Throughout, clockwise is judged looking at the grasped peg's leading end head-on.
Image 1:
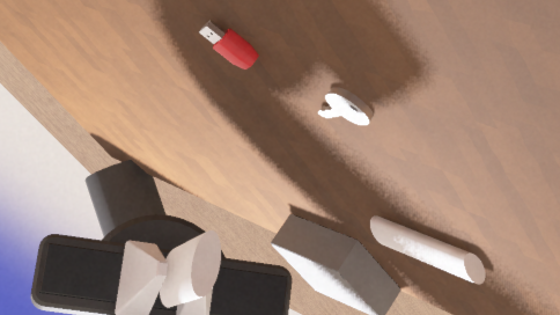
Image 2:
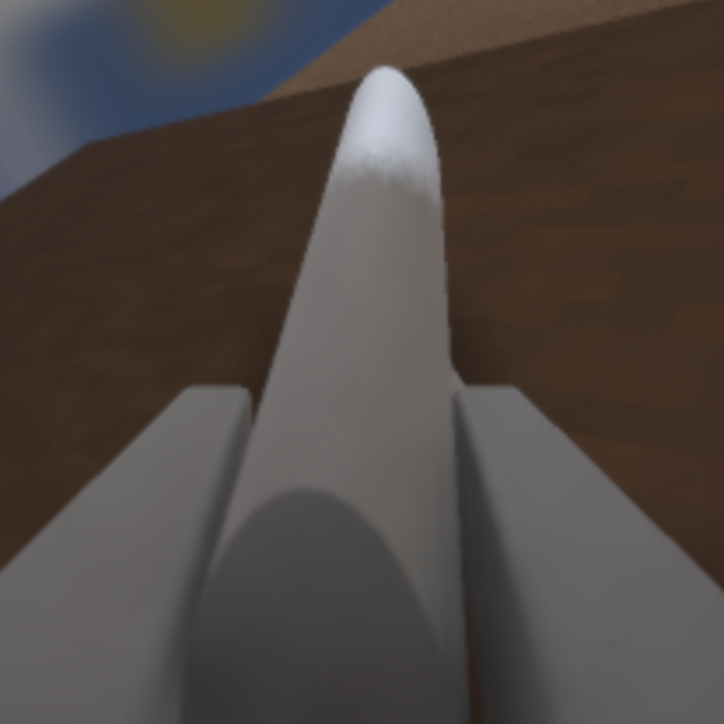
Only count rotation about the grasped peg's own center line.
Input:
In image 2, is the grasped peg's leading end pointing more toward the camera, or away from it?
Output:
Away
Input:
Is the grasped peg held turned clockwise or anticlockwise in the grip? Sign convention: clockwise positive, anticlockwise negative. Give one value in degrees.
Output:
3
